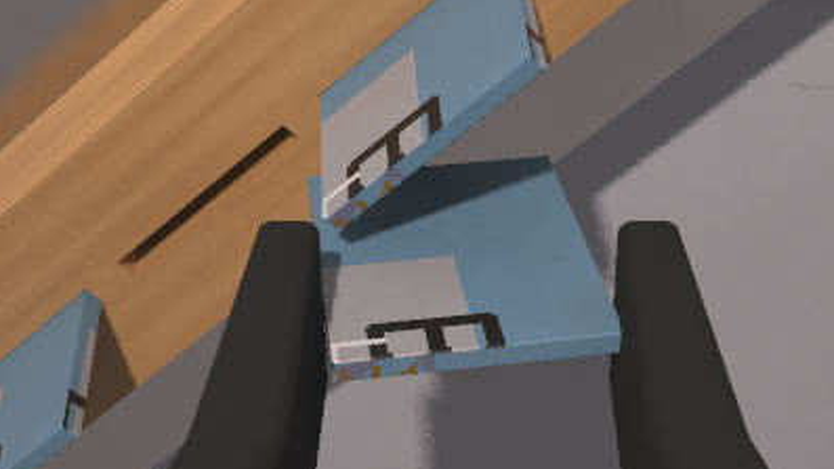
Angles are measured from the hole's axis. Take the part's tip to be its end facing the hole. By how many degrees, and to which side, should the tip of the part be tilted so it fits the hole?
4° to the right
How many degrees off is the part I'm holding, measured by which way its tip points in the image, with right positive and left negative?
-4°
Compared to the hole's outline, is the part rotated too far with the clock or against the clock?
with
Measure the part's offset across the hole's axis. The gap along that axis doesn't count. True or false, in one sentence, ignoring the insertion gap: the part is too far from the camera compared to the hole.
False, it is not too far from the camera.
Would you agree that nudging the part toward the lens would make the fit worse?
Yes
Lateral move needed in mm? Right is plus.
-22.1 mm
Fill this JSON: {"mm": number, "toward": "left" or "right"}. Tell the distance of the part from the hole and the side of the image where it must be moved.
{"mm": 22.1, "toward": "left"}
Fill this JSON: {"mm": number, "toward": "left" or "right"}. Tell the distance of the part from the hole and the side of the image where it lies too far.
{"mm": 22.1, "toward": "right"}
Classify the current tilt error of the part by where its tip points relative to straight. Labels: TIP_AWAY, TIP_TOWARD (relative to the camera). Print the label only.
TIP_AWAY
